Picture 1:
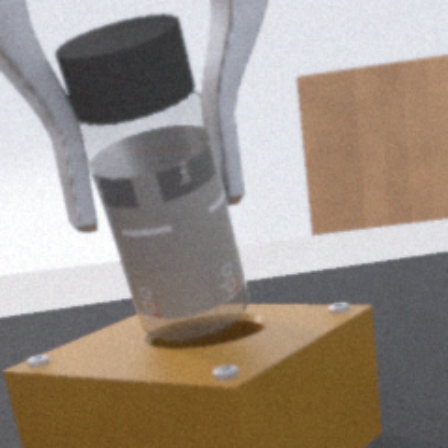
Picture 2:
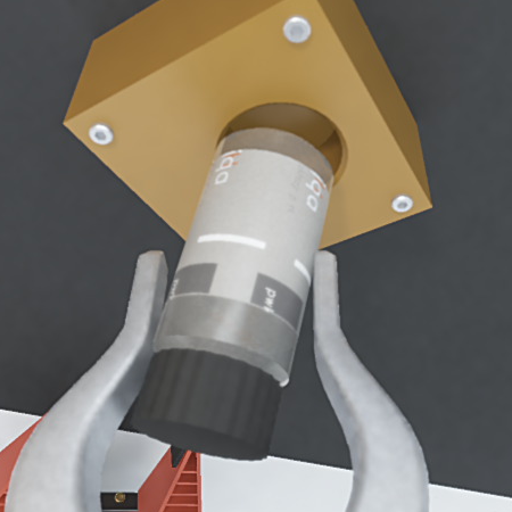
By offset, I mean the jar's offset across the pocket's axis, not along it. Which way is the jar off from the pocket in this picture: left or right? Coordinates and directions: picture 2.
left
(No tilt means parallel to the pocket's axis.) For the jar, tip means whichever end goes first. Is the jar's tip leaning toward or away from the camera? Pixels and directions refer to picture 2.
It's leaning toward the camera.
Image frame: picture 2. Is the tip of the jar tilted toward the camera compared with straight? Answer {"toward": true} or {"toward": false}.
{"toward": true}
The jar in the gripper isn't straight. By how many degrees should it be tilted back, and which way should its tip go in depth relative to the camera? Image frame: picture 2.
12°, tip away from the camera
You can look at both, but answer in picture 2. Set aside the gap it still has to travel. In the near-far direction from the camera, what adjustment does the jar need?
Move it farther from the camera.
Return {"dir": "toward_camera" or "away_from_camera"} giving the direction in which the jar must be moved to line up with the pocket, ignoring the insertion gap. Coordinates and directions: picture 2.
{"dir": "away_from_camera"}
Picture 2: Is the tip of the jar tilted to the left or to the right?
The tip is tilted to the right.
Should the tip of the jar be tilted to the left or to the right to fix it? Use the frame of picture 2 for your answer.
The tip should be tilted to the left.
